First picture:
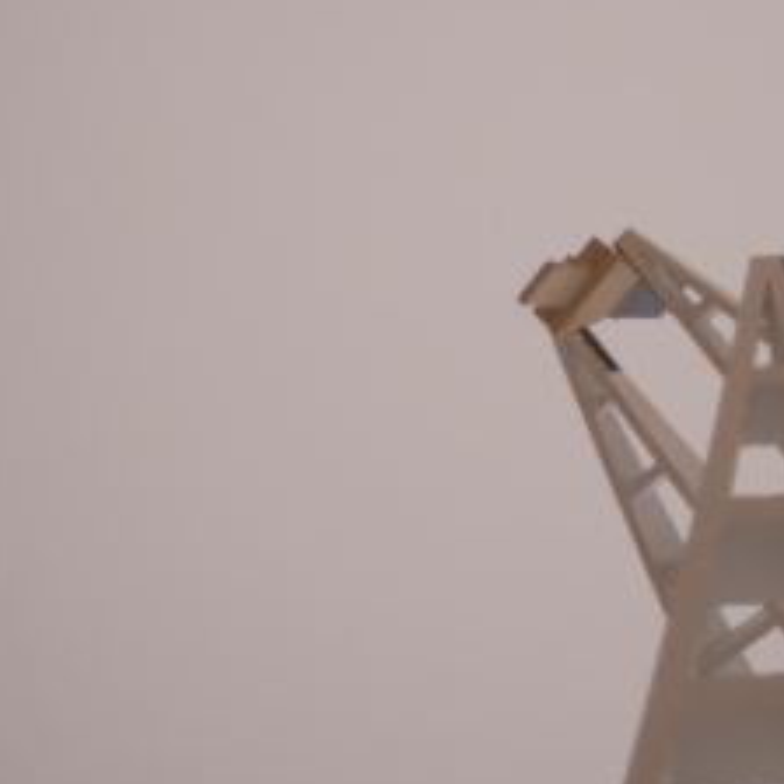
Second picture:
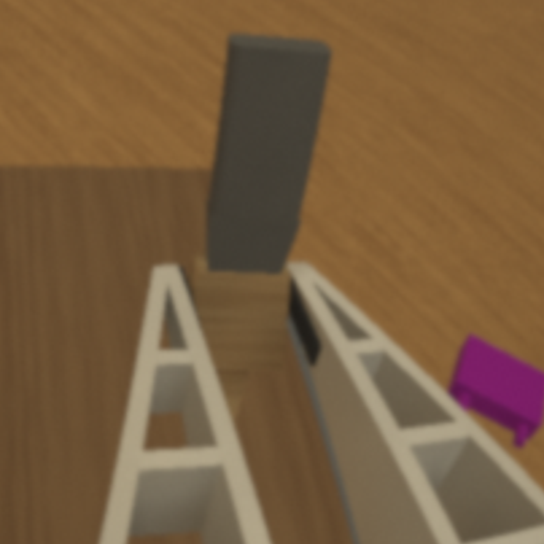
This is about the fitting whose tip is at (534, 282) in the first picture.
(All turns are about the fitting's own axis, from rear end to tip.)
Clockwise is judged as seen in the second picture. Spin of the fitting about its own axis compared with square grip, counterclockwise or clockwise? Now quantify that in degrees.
6.5 degrees clockwise
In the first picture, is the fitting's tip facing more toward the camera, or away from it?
toward
